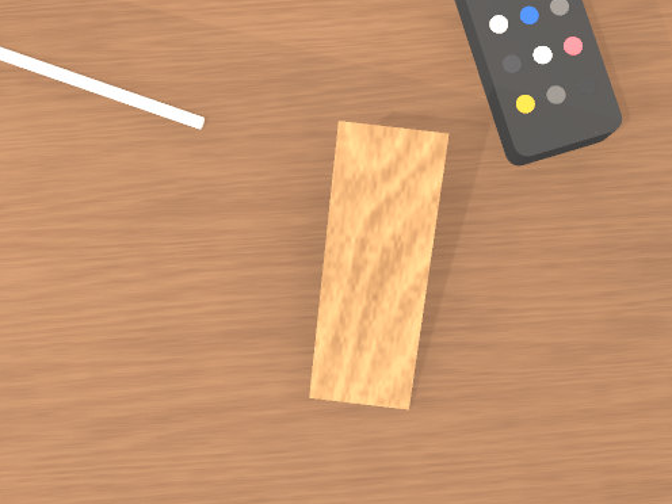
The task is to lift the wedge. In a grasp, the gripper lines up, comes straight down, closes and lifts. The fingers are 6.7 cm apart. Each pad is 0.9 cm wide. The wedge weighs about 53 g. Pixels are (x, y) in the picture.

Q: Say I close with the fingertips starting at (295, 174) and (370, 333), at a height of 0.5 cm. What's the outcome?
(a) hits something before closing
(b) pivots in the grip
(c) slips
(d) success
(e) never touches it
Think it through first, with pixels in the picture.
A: Way in: a finger hits the wedge at (381, 329).
Answer: a
